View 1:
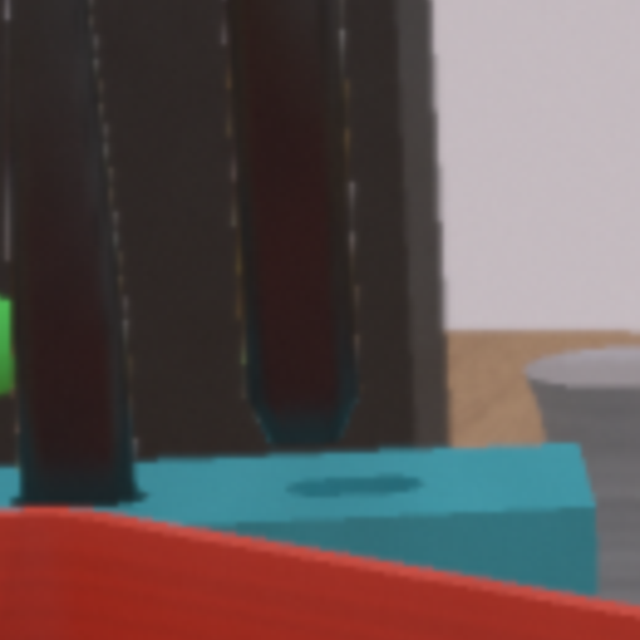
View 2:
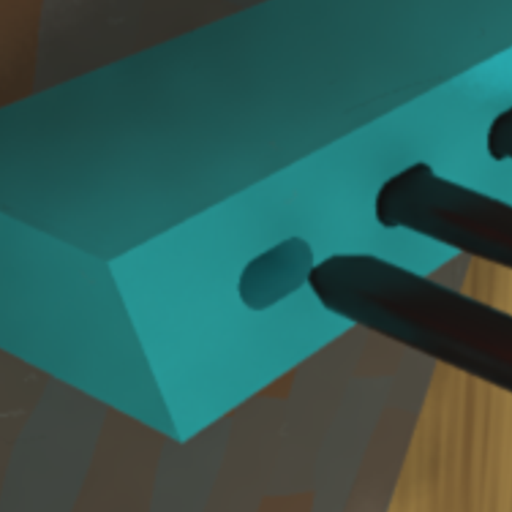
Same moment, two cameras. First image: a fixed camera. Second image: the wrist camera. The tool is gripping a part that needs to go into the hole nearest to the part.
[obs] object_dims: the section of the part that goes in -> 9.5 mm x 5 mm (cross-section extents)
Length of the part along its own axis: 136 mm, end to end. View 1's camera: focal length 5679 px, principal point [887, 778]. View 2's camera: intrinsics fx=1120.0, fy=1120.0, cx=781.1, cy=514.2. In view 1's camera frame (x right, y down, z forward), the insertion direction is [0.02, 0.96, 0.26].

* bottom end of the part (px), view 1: [305, 441]
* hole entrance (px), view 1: [355, 486]
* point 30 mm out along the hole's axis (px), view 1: [338, 122]
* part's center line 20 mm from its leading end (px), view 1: [292, 199]
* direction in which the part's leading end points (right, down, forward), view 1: [0.02, 0.96, 0.26]
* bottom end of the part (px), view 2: [325, 271]
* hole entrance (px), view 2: [277, 273]
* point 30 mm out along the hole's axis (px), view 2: [473, 361]
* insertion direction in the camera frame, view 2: [-0.87, -0.40, 0.29]
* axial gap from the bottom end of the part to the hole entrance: 3.8 mm
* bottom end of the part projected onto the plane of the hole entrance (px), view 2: [302, 261]
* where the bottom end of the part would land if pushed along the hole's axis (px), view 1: [307, 487]
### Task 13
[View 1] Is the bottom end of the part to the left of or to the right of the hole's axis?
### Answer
left
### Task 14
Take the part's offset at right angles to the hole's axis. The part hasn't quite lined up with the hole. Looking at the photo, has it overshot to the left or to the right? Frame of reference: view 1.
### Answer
It has overshot to the left.
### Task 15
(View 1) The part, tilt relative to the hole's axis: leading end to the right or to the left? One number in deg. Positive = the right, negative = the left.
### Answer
0
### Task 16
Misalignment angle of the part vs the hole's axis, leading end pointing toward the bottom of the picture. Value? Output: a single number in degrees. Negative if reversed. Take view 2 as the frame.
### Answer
0
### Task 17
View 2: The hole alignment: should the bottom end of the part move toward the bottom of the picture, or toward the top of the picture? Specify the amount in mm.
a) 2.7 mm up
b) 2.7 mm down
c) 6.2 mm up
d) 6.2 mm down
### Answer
b
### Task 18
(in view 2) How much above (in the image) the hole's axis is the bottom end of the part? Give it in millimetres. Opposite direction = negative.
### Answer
2.7
